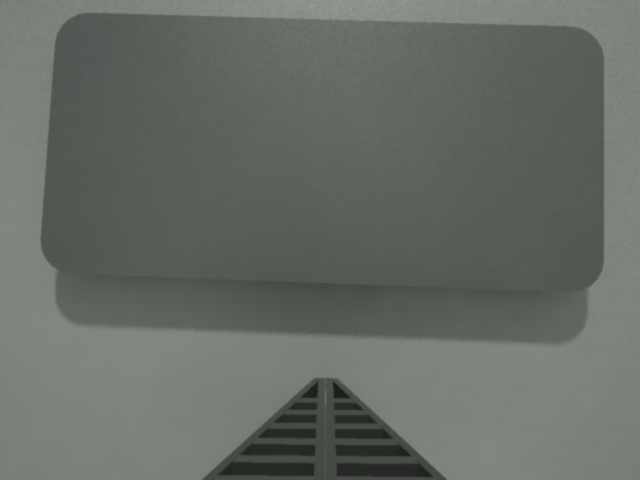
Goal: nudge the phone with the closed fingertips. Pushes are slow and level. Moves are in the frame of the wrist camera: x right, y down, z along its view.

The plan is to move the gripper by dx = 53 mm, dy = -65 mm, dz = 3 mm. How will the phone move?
It slides, and turns counterclockwise by about 25° (seen from above).
